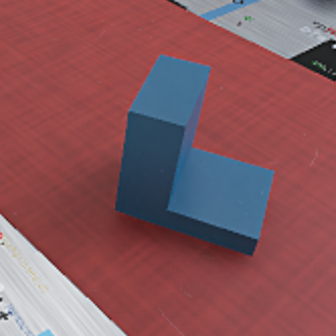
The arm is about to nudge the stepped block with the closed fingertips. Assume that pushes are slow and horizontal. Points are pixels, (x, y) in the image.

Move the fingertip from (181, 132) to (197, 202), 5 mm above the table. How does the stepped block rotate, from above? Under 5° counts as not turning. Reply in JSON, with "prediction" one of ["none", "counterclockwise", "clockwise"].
{"prediction": "clockwise"}

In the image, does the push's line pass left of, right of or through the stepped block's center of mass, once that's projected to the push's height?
Right of it

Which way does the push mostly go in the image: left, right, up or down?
down
